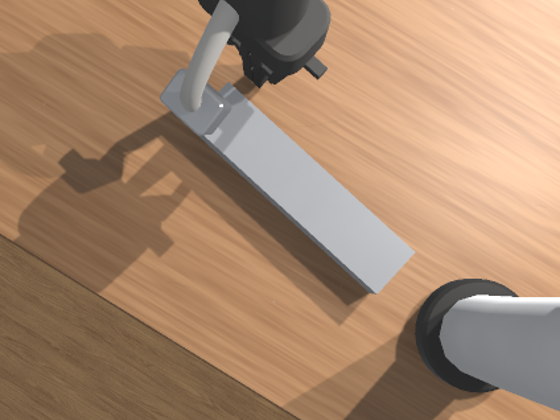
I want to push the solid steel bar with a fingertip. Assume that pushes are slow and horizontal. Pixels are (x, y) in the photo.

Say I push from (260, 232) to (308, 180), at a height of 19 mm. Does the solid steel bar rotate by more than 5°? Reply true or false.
false
